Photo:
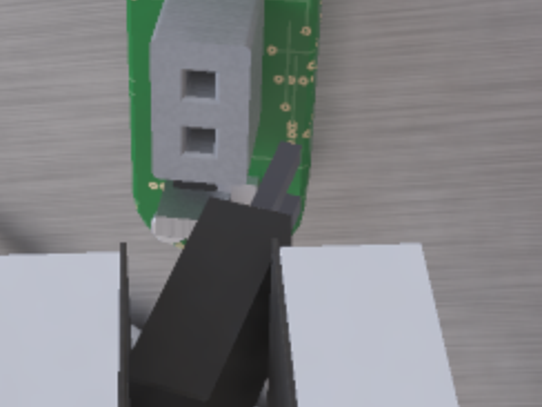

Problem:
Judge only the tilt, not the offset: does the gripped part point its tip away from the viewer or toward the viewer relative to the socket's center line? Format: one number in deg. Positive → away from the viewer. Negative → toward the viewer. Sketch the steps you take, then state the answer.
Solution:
Tip at (291, 176)
30 mm back along its center line: (198, 376)
If it were straight, that would be at (259, 357)
The difference has a component of 39.3 px away from the viewer
At about 7.2 px/mm, that's 39.3 / 7.2 = 5.5 mm
Its tail end leans asin(5.5 / 30) = 11° that way, so its tip points toward the viewer
So: -11

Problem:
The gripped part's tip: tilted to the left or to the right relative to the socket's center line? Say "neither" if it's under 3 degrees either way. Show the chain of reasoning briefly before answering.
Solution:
Tip at (291, 176)
30 mm back along its center line: (198, 376)
If it were straight, that would be at (259, 357)
The difference has a component of 54.5 px to the left
At about 10.03 px/mm, that's 54.5 / 10.03 = 5.4 mm
Its tail end leans asin(5.4 / 30) = 10° that way, so its tip points to the right
So: right

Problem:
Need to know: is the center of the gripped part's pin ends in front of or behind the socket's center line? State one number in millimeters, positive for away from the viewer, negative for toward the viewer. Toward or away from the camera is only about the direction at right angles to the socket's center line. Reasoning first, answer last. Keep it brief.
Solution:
Tip at (291, 176), socket at (199, 115)
Gap along the axis ≈ 11.4 mm
Pushed straight in, it lands at (300, 119)
Its miss has a component of 16.8 px toward the viewer
Scale that way ≈ 7.03 px/mm
Offset = 16.8 / 7.03 = 2.4 mm
So: -2.4

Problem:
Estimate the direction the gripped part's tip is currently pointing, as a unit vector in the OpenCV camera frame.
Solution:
[0.36, -0.74, 0.56]
